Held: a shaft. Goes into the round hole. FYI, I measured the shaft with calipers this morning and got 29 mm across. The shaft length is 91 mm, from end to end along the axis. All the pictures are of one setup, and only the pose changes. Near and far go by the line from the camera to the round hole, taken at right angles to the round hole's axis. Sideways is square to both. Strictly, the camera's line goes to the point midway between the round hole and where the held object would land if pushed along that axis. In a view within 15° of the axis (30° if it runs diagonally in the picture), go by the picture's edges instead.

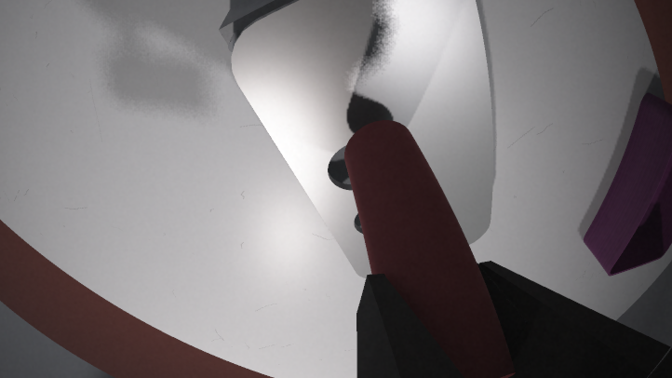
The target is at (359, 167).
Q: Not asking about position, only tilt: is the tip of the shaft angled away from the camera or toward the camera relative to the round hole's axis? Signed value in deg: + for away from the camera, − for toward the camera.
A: 0

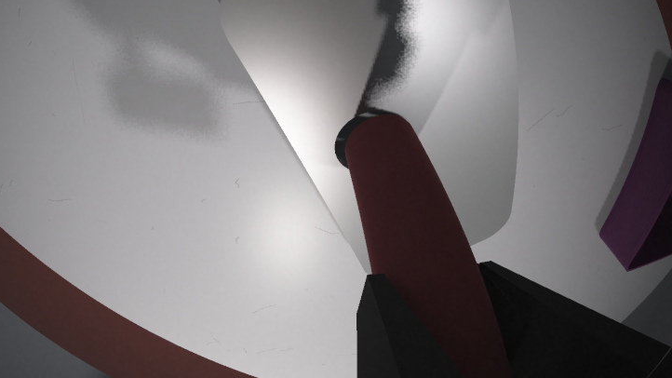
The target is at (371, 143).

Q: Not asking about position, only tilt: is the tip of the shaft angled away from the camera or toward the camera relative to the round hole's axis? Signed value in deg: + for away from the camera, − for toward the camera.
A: -2
